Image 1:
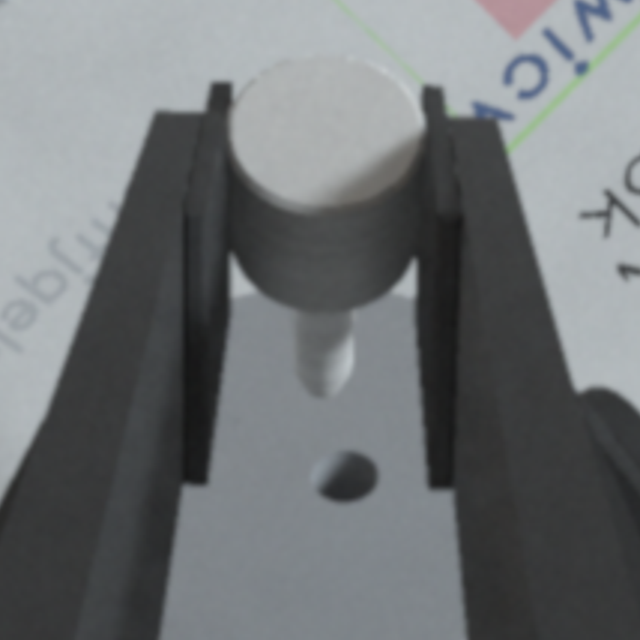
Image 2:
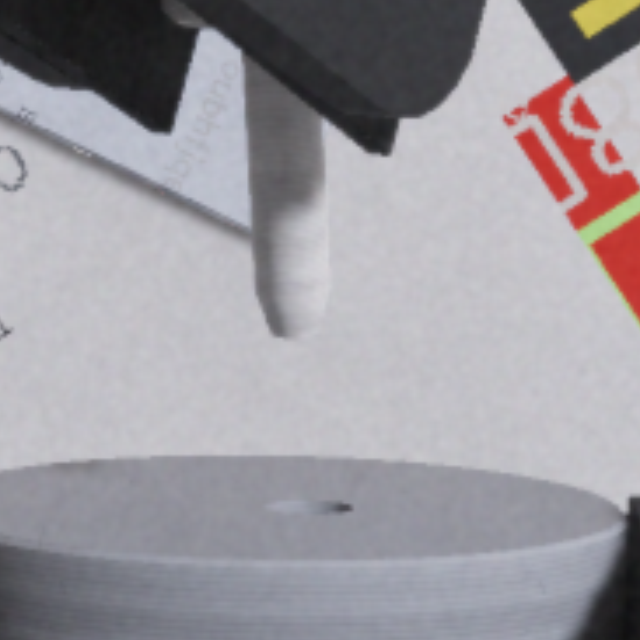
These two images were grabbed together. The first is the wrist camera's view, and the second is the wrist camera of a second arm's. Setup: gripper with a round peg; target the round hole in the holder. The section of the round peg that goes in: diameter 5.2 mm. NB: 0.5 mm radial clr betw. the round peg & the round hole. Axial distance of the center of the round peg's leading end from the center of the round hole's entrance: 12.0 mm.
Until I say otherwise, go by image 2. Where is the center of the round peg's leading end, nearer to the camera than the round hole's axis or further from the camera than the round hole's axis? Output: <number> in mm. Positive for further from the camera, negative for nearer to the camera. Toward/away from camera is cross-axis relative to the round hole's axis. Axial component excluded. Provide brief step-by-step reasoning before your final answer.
Image 2: tip at (294, 331), round hole at (308, 507)
Image 1: tip at (322, 381), round hole at (345, 476)
Let g be the gap along the axis, d the offset away from image 2's camera, and s the offset to the right in image 2
s ≈ -1.2 mm
In image 2 it looks 12.0 mm out along the axis: 0.99 g + 0.15 d = 12.0
In image 1 it looks 8.1 mm out along the axis: 0.67 g + 0.66 d + 0.33 s = 8.1
Solving: g = 12.0 mm, d = 0.7 mm
Final answer: 0.7

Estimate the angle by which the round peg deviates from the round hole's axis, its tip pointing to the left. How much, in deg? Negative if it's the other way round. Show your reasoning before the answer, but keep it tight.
Tip at (294, 331)
10 mm back along its center line: (287, 189)
If it were straight, that would be at (297, 184)
The difference has a component of 9.4 px to the left
At about 14.86 px/mm, that's 9.4 / 14.86 = 0.6 mm
Its rear end leans asin(0.6 / 10) = 3° that way, so its tip points to the right
Final answer: -3

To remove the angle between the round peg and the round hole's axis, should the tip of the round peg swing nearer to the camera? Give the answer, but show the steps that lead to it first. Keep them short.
If it were straight, the round peg would be seen about 86° from end-on
It's seen about 72° from end-on
Its rear end leans 86 - 72 = 14° nearer to the camera, so its tip points further from the camera
Final answer: Yes
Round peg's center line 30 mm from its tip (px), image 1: (324, 177)
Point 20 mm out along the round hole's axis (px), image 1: (333, 314)
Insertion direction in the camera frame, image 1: [0.05, 0.83, 0.55]
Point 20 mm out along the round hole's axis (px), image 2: (314, 215)
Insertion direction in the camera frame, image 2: [-0.02, 1.00, 0.07]
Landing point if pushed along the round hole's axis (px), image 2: (290, 505)
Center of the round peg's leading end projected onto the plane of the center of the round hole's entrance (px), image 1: (329, 476)
